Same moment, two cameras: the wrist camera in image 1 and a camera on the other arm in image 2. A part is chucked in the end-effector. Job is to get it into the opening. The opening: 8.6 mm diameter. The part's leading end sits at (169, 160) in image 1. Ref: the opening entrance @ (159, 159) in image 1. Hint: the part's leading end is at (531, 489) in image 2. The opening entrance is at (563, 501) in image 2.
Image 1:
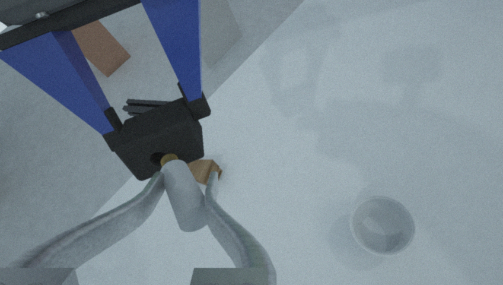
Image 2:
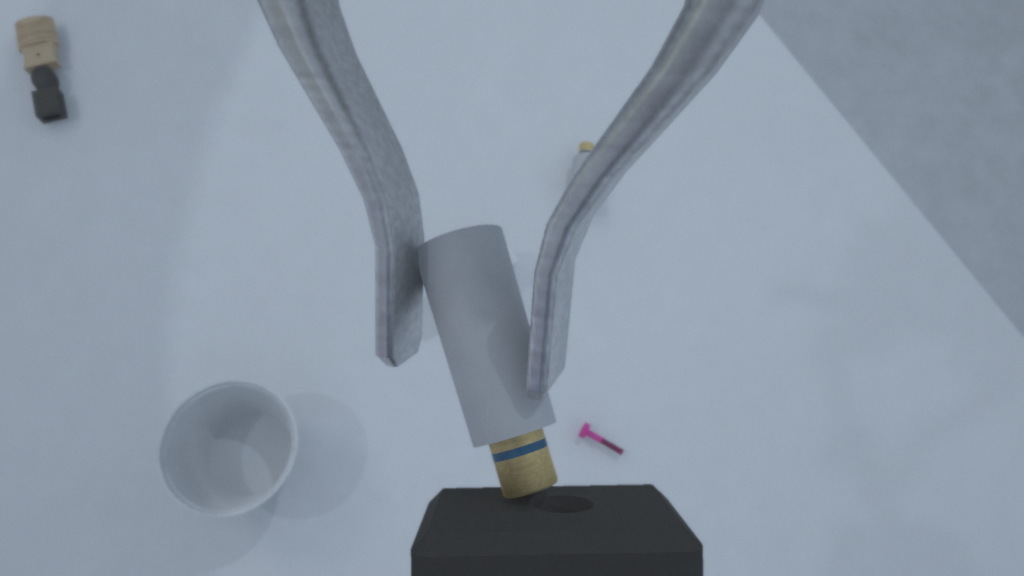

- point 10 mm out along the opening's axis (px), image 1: (157, 173)
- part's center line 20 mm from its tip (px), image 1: (182, 188)
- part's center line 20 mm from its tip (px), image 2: (491, 354)
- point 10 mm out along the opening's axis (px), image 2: (561, 430)
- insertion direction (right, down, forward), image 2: [0.02, 1.00, -0.01]
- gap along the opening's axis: 1.4 mm
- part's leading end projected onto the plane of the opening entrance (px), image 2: (531, 499)
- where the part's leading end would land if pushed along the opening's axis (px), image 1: (169, 158)

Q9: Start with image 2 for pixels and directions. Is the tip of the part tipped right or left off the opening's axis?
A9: right

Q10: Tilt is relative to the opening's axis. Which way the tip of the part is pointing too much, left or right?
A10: It points too much to the right.

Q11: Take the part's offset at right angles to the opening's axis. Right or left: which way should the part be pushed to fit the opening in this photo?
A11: It should be pushed to the right.

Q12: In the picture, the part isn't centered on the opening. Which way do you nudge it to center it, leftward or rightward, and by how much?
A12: Rightward, 4.5 mm

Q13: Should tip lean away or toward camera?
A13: away

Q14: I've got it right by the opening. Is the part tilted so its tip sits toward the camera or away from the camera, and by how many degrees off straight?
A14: Tip toward the camera, 8°

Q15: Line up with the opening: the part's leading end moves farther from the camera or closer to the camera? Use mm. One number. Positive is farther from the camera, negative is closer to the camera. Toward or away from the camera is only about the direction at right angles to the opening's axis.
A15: -1.1

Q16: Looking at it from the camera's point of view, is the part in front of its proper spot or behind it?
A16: behind
